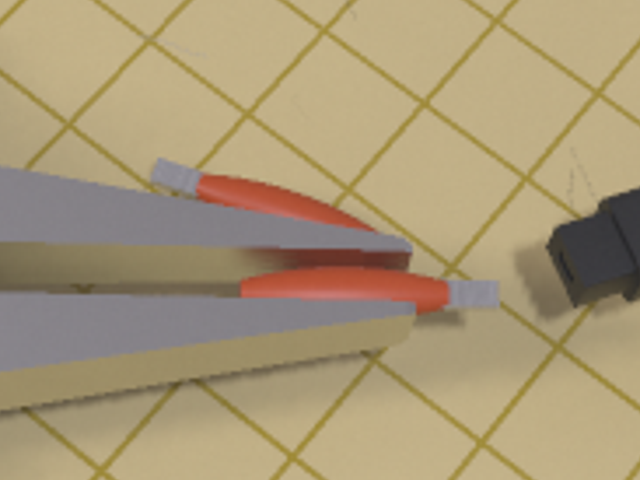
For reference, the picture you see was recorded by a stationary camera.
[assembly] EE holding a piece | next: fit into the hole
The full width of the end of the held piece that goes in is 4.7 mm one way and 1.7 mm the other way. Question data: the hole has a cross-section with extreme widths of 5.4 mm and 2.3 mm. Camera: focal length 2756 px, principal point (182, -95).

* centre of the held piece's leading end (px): (497, 295)
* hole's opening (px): (565, 267)
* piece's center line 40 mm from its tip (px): (255, 293)
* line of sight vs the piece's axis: 80°
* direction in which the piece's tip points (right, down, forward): [1.00, 0.02, 0.06]
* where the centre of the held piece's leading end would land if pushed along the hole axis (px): (565, 273)

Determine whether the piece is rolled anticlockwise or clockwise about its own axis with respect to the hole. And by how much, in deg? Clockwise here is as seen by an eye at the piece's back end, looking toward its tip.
Unclear from this view: probably between 37° clockwise and 19° anticlockwise. I'd look again from closer, or from another side.

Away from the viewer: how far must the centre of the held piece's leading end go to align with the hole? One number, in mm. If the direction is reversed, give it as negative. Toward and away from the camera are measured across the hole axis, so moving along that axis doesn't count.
-0.6

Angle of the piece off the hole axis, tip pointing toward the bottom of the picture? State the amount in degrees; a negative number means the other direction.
18

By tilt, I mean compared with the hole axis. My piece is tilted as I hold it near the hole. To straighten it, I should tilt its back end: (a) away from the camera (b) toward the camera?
b

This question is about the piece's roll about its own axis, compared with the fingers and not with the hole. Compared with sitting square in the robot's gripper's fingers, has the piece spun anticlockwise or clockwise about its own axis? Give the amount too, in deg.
Hard to tell from this view: probably between 8° clockwise and 48° anticlockwise. I'd look again from closer, or from another side.

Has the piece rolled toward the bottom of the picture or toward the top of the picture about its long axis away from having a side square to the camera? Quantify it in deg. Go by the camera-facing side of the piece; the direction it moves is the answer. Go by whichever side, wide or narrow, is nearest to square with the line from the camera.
Unclear from this view: somewhere between 66° up and 10° up. A closer look or another angle would help.
